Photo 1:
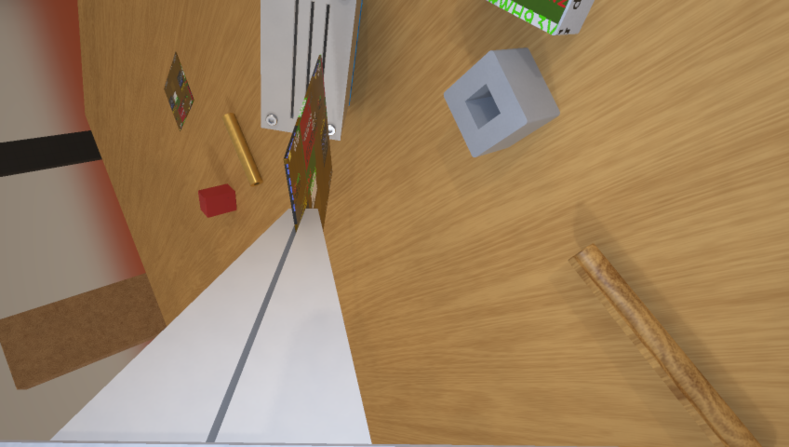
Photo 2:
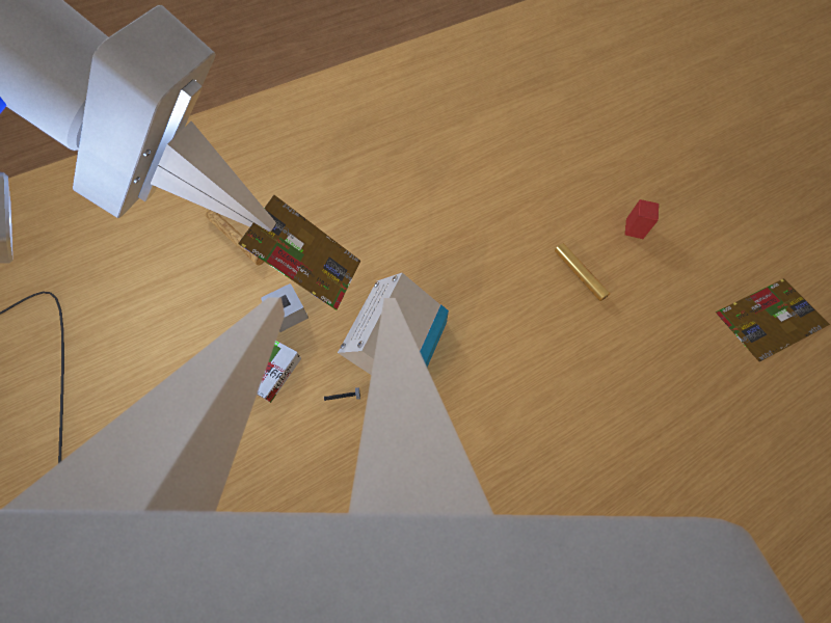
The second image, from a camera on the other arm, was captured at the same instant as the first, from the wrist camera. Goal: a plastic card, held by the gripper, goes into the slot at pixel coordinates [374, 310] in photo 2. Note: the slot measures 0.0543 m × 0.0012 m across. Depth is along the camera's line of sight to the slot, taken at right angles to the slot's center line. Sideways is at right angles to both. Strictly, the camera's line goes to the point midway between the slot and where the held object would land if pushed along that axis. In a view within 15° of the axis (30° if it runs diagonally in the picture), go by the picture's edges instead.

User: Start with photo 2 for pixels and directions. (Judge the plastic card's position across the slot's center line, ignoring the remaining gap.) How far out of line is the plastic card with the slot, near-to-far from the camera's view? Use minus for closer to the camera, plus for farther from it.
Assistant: +22.5 mm

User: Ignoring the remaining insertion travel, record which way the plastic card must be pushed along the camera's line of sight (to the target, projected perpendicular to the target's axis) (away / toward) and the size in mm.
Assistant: Toward, 22.5 mm

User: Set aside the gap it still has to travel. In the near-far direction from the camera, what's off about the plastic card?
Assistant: It's too far from the camera.

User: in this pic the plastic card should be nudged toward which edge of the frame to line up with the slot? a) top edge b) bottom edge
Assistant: b

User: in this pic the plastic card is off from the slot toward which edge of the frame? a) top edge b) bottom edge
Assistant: a

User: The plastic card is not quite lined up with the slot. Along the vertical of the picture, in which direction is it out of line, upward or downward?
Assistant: Upward

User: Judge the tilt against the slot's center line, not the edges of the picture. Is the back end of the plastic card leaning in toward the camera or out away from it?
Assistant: away

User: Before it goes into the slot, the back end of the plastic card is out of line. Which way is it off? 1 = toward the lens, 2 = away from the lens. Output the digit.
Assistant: 2

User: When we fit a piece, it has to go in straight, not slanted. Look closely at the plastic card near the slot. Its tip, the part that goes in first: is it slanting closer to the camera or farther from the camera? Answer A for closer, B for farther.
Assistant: A

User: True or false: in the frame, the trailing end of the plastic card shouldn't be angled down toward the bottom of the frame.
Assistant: True
